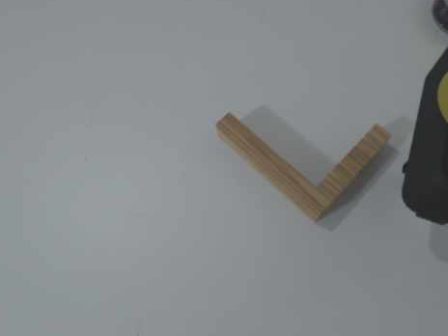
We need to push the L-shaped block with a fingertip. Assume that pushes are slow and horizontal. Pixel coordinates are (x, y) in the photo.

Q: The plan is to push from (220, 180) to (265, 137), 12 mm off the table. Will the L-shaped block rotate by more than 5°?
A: Yes
